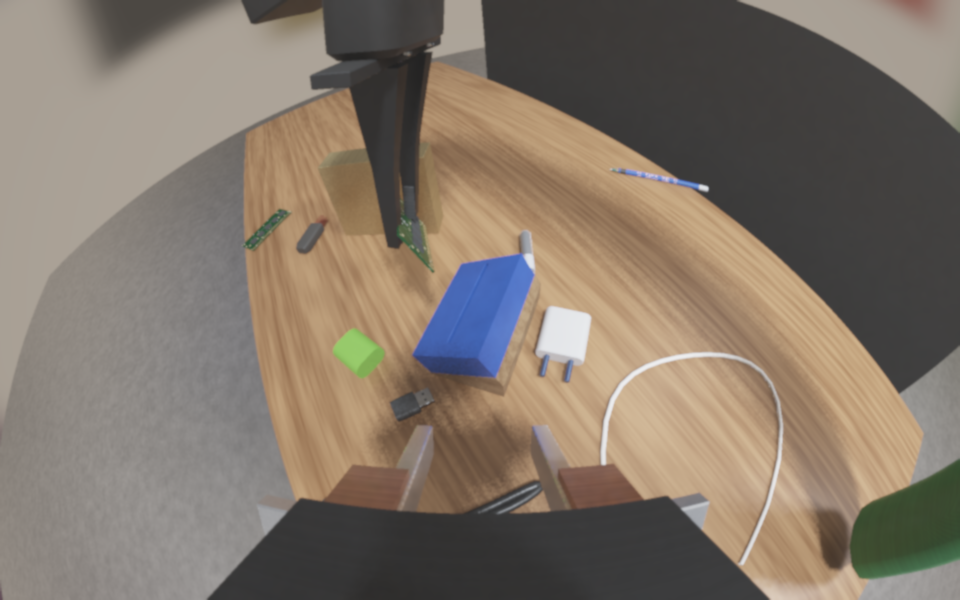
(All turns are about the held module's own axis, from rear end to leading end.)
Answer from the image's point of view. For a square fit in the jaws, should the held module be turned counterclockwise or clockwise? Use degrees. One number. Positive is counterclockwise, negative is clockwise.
-26
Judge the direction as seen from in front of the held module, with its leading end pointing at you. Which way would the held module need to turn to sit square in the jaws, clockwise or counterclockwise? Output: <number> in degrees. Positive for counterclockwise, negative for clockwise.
26
